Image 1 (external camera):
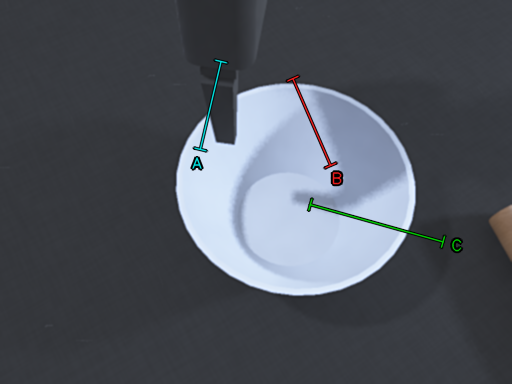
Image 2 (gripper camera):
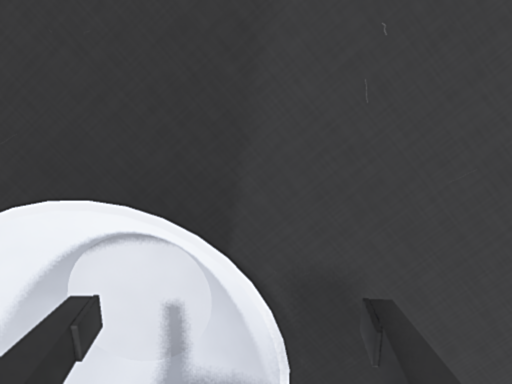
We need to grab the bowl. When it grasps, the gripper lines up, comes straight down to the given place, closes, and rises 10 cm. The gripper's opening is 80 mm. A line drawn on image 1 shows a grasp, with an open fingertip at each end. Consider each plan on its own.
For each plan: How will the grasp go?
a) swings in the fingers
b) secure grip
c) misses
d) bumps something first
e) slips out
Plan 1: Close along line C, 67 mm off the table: c
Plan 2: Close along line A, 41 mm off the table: d
